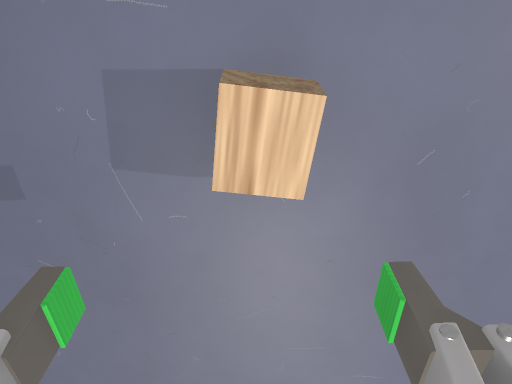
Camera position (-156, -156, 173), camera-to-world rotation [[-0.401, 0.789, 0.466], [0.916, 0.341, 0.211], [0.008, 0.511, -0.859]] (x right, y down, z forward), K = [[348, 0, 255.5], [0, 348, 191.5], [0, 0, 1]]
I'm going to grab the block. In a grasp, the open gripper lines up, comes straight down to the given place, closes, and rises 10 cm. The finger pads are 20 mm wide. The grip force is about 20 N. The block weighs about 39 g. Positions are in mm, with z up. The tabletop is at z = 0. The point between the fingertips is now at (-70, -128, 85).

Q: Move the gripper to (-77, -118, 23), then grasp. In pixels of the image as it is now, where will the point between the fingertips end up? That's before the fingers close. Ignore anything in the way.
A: (260, 188)

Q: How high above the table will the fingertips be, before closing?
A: 23 mm

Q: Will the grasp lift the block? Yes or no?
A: Yes

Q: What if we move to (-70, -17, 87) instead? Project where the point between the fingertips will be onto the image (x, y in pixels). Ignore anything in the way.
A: (480, 366)

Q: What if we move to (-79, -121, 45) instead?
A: (257, 207)

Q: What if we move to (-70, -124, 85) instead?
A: (241, 289)

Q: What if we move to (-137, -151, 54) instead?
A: (244, 55)

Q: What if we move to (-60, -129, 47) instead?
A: (224, 237)

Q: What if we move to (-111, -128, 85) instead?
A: (280, 191)

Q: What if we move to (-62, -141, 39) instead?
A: (203, 214)

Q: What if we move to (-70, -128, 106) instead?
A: (226, 336)
